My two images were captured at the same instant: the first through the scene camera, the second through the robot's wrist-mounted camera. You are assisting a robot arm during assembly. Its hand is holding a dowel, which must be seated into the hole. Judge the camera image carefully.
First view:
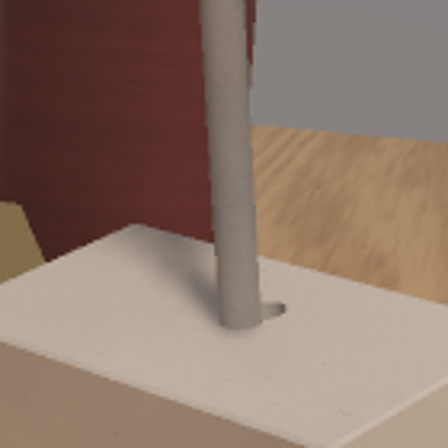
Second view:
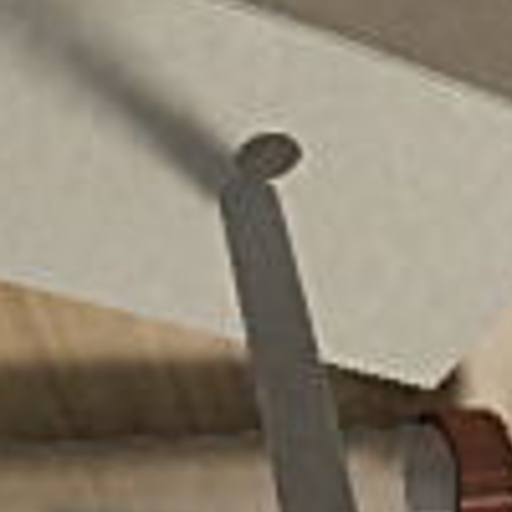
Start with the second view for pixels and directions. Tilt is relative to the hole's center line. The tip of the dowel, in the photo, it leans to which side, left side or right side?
left

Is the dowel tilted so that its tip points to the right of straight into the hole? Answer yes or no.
no

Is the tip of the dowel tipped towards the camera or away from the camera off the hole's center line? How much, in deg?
Away, 7 deg

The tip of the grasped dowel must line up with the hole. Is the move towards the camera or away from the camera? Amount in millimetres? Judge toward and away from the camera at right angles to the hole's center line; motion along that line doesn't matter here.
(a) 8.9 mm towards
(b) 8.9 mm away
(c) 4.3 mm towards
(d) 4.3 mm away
c

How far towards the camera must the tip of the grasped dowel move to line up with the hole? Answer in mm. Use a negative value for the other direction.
+4.3
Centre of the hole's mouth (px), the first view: [265, 310]
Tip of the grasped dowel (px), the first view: [240, 322]
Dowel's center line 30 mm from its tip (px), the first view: [225, 71]
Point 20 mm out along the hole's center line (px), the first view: [244, 153]
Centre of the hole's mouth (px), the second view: [268, 156]
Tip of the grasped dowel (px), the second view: [249, 202]
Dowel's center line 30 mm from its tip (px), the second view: [314, 489]
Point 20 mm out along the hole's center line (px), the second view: [303, 357]
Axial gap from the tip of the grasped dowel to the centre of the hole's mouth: 0.5 mm
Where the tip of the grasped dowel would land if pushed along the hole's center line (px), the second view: [248, 197]
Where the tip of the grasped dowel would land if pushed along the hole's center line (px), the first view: [241, 326]

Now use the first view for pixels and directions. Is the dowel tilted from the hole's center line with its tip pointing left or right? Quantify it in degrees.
Left, 4 deg
